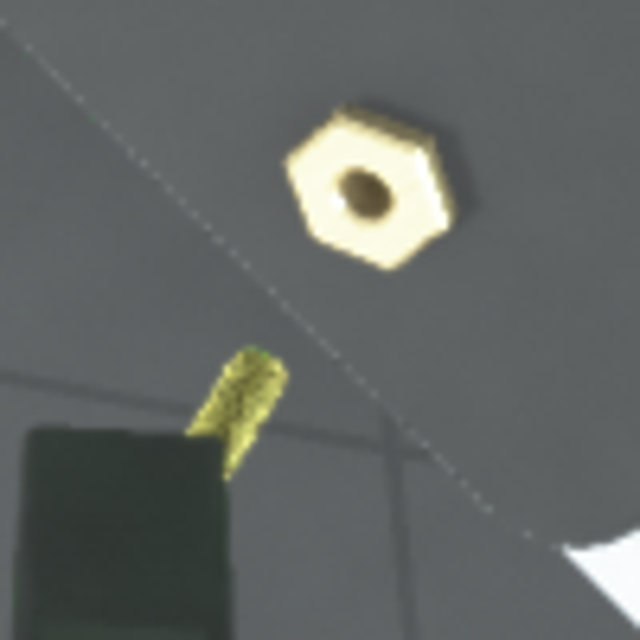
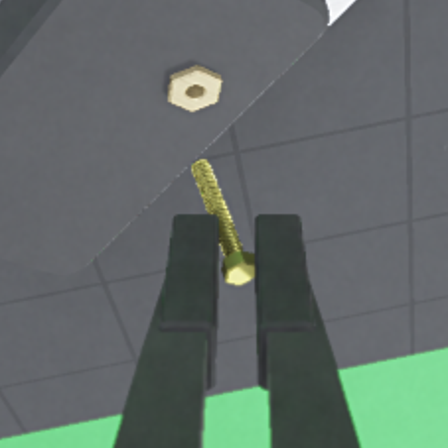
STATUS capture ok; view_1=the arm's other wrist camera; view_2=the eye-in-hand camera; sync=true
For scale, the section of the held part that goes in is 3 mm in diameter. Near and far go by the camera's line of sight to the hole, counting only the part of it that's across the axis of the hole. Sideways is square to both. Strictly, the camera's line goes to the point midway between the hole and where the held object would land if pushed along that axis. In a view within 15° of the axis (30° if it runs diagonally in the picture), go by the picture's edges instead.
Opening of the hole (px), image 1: (363, 197)
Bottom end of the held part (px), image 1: (261, 368)
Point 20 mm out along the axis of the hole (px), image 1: (207, 400)
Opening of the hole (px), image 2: (195, 92)
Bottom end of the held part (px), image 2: (199, 165)
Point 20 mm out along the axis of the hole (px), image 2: (210, 182)
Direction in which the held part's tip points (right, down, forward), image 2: [-0.31, -0.67, 0.67]
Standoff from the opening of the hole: 18 mm
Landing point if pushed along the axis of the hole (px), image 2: (186, 85)
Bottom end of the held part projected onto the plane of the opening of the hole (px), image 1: (399, 185)

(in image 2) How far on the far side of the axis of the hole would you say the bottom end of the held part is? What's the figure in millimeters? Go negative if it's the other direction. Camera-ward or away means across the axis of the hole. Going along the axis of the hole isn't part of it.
-2

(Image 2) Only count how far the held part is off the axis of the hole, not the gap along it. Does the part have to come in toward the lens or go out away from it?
out

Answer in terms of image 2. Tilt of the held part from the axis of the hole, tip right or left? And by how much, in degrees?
Left, 9 degrees

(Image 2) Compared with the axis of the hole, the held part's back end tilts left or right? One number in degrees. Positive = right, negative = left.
9

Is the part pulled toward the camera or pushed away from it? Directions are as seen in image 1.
pulled
